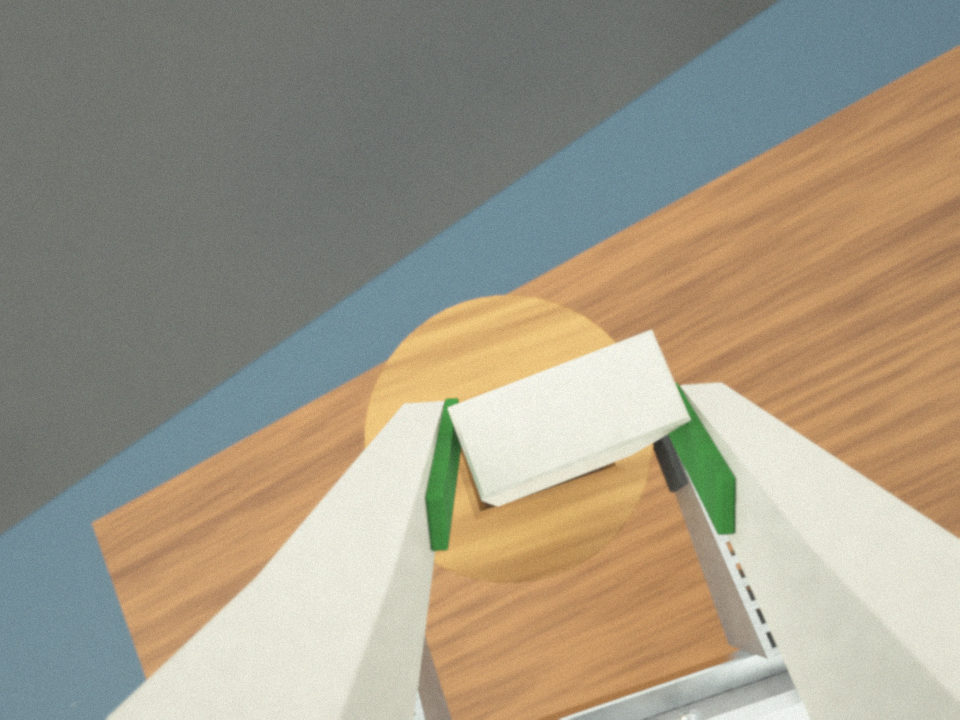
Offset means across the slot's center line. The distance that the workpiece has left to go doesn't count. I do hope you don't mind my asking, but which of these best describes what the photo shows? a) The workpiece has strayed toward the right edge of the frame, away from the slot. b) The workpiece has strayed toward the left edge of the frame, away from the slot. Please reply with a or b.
a

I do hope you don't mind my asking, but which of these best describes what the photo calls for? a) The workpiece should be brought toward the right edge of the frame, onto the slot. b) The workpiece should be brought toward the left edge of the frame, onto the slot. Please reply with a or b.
b

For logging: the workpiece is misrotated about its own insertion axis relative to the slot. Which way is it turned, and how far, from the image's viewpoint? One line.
counterclockwise 2 degrees

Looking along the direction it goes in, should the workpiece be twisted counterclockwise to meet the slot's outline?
No.

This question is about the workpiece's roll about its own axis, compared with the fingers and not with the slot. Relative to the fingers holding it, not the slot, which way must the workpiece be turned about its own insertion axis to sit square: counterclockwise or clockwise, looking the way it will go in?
Clockwise
